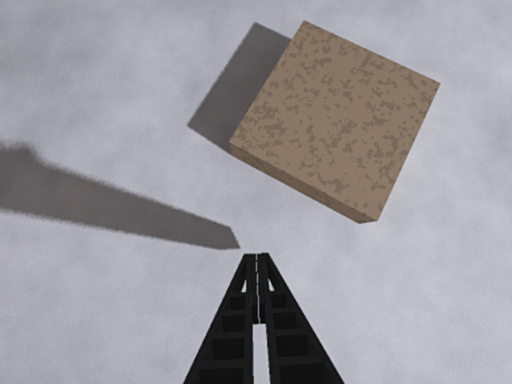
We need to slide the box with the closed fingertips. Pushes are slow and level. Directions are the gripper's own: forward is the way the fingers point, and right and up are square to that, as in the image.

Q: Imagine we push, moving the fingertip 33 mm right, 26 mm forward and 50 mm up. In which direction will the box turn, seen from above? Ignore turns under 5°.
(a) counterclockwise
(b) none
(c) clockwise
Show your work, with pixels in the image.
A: The push goes from (256, 261) to (313, 151).
In the image, it goes mostly up.
The center of mass is at (331, 121).
The push's line passes through the center of mass.
Pushing up, through the center of mass, slides it with almost no turn.
Answer: b
